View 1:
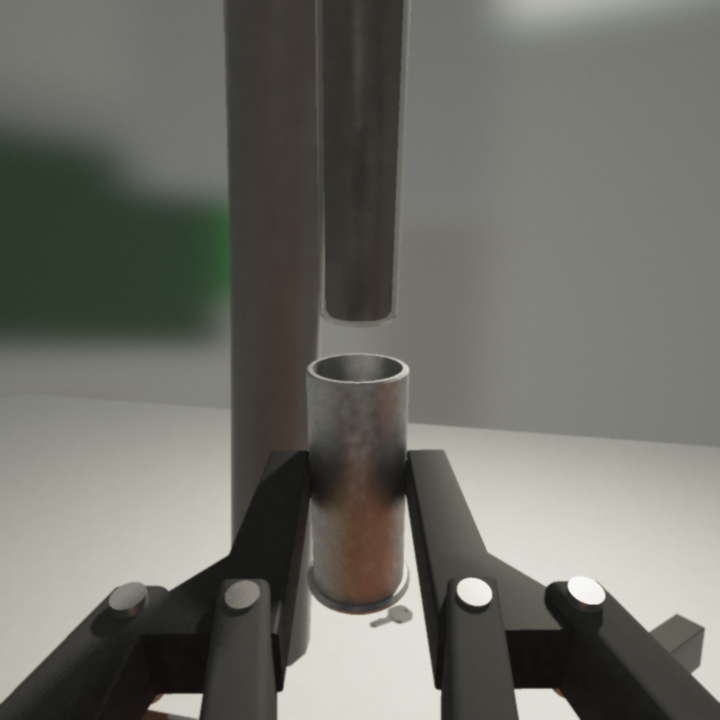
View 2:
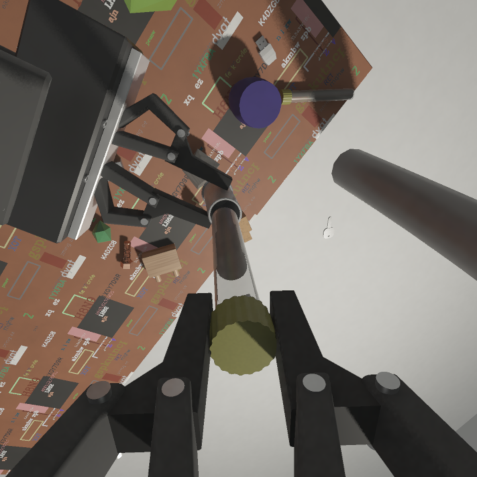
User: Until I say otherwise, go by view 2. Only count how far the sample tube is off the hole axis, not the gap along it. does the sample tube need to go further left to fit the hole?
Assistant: no
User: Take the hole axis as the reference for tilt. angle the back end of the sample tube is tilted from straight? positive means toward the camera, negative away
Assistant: +1.7°
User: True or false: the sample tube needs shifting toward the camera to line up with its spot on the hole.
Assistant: False
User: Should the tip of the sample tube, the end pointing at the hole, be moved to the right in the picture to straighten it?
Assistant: No
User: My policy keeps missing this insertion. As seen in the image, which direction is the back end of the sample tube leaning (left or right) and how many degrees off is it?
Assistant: Left, 3.3 degrees
